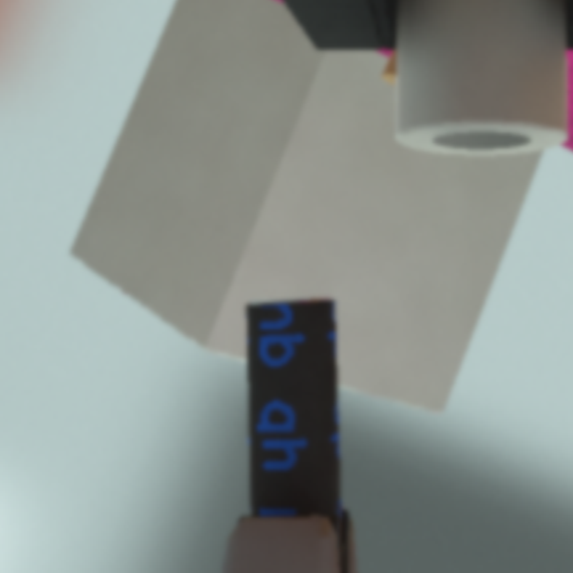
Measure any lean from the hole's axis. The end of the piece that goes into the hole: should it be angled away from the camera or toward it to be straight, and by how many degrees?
Away from the camera, 3°
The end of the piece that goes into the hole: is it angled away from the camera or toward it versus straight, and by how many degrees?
Toward the camera, 3°
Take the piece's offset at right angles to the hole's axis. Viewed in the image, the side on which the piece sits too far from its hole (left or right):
Left
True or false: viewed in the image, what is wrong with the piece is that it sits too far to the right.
False
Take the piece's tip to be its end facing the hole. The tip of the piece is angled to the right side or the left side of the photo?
It is angled to the left side.
